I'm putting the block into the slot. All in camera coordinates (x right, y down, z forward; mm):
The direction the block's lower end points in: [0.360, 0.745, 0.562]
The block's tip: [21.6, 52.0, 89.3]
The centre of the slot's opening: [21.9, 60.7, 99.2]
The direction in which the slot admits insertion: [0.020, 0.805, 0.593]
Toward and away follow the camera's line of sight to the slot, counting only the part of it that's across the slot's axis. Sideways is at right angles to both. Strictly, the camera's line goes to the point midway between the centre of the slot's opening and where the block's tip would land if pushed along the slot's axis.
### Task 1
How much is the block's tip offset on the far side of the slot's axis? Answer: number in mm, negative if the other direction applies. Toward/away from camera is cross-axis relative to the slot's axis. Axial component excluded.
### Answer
-3
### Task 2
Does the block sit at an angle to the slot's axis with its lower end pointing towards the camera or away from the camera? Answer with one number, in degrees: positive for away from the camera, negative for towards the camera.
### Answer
9.2
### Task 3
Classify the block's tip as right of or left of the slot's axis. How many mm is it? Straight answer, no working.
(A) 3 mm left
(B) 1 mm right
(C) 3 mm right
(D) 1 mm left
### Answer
B
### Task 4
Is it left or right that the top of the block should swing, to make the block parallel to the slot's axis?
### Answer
right
